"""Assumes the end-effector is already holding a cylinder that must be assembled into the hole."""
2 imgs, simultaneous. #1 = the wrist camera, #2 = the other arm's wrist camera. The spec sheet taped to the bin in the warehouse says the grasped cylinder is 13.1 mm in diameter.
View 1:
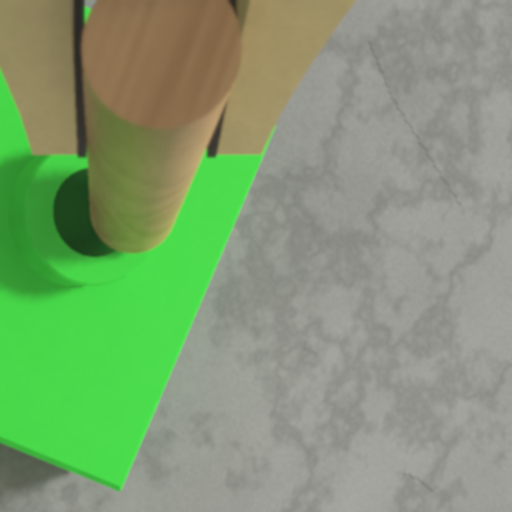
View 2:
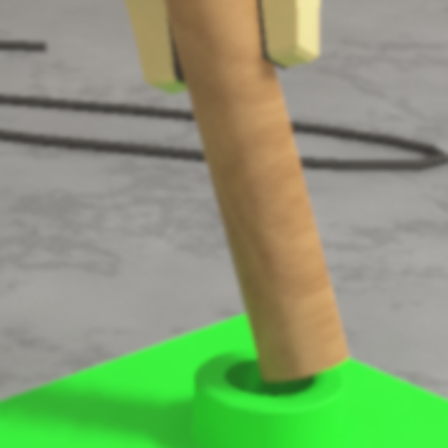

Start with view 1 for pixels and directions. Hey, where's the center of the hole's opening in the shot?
(94, 212)
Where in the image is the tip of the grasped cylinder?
(133, 210)
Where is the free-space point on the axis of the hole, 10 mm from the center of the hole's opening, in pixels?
(118, 207)
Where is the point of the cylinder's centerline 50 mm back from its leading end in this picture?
(148, 120)
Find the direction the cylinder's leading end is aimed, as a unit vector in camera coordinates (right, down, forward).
[0.00, -0.05, 1.00]
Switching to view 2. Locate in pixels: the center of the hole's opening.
(269, 377)
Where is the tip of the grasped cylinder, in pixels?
(305, 366)
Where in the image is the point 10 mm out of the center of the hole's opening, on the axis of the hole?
(273, 313)
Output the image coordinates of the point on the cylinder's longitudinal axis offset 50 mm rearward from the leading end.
(219, 32)
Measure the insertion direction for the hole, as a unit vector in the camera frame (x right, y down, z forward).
[-0.07, 0.95, 0.30]
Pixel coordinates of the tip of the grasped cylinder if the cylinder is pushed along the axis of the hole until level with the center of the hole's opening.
(304, 382)
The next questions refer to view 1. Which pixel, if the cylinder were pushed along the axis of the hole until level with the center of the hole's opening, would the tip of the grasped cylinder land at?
(126, 211)
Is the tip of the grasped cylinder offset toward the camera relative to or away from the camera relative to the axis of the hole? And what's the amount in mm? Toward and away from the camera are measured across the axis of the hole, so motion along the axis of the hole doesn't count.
Away, 5.3 mm
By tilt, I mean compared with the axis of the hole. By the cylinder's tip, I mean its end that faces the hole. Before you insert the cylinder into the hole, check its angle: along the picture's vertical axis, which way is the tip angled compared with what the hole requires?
Down
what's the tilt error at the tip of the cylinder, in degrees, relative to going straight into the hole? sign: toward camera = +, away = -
-19°
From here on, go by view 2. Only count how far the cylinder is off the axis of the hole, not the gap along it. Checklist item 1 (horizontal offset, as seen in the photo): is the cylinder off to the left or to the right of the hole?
Right
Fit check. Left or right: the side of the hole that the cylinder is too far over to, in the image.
Right
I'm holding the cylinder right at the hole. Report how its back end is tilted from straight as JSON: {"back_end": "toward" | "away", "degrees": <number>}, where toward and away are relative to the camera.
{"back_end": "away", "degrees": 12}
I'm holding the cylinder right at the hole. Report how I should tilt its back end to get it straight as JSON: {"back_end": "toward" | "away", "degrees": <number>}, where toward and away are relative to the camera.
{"back_end": "toward", "degrees": 12}
